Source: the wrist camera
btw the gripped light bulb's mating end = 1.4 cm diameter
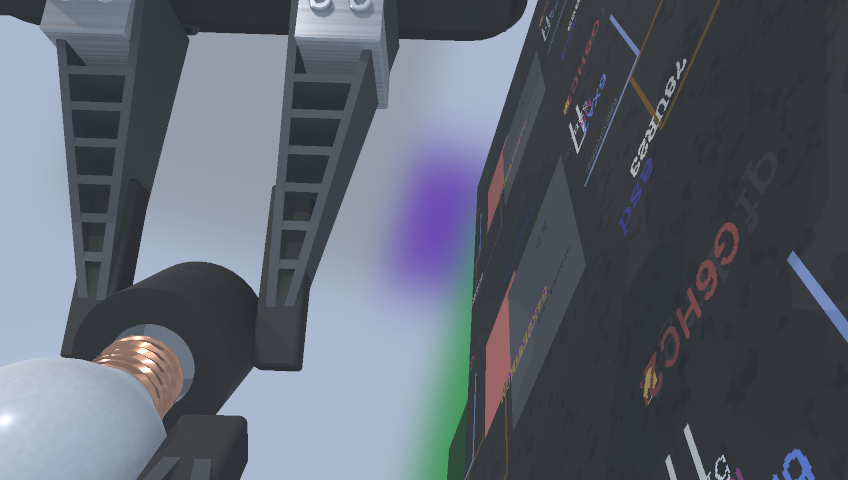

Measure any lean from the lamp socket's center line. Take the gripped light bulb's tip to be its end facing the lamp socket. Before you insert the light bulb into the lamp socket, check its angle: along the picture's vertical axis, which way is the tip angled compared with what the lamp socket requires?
Up
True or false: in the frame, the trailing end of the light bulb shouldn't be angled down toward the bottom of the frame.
True
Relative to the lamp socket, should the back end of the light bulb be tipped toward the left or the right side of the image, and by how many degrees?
Toward the left side, 2.7 degrees
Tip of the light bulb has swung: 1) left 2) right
1
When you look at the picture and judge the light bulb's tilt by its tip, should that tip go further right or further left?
The tip should go further right.
